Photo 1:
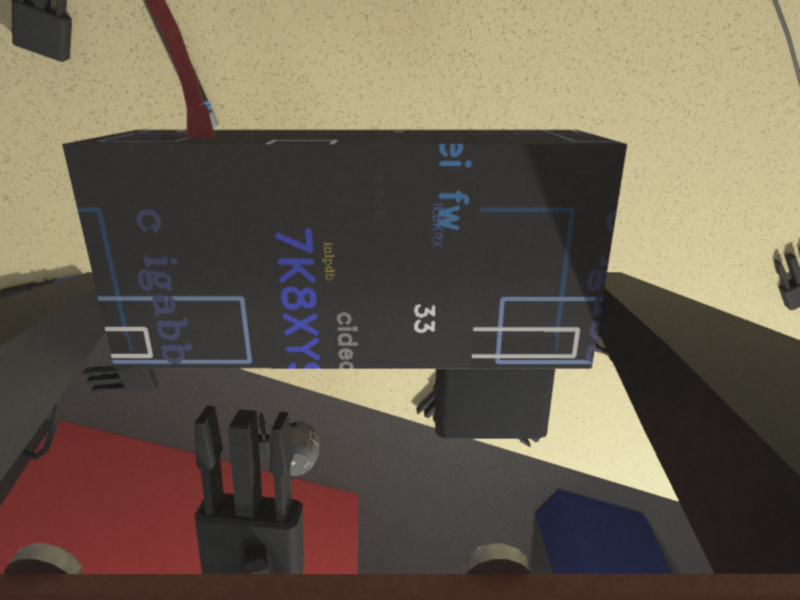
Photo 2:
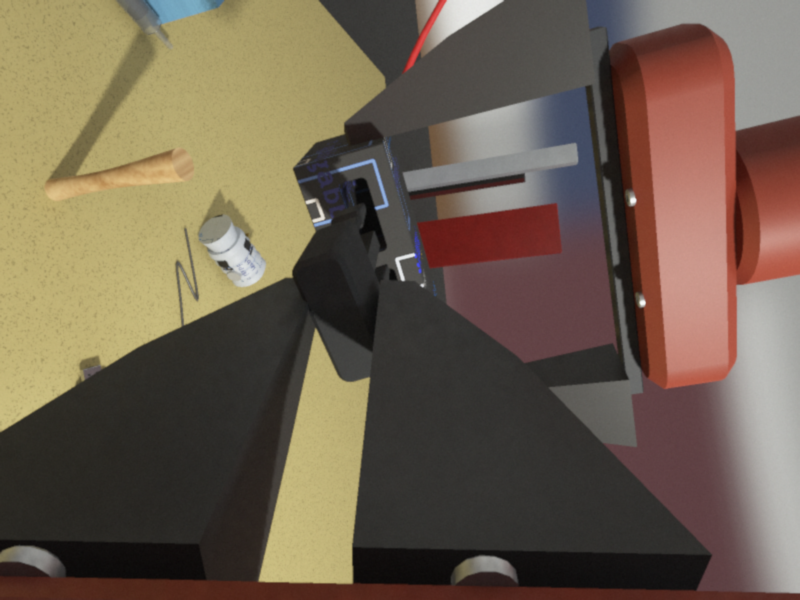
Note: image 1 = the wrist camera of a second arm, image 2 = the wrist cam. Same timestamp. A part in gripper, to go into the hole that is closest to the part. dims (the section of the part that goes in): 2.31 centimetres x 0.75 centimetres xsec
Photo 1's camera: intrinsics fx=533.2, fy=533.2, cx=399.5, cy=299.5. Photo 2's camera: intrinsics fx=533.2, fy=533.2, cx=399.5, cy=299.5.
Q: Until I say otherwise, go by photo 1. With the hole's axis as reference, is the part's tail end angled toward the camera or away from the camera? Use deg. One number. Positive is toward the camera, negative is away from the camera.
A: -1

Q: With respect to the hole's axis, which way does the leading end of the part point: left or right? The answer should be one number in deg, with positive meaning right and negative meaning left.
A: 3

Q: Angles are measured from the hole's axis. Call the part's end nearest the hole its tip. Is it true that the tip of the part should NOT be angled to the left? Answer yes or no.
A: no

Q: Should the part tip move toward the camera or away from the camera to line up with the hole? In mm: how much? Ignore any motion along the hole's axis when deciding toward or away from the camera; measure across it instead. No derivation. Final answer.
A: Away, 1.7 mm

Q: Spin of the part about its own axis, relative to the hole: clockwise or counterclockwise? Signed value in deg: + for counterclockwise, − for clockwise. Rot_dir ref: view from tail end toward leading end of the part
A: 4

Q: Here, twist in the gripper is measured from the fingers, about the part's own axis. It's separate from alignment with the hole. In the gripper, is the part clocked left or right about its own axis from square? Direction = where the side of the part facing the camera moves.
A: Left
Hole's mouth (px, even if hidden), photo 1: [229, 342]
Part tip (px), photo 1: [242, 417]
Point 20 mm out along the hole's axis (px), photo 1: [239, 415]
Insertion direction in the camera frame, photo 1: [0.00, -0.92, -0.38]
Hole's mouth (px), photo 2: [363, 217]
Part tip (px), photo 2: [364, 241]
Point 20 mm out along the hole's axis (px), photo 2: [358, 239]
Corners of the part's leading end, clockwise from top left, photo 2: [337, 211], [363, 202], [389, 270], [365, 278]
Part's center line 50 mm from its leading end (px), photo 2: [341, 318]
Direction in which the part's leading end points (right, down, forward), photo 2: [0.03, -0.40, 0.92]
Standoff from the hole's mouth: 19.6 mm
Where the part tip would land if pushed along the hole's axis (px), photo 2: [368, 220]
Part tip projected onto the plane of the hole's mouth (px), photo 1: [232, 345]

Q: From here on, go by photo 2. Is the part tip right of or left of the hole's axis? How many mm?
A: Right, 1.8 mm
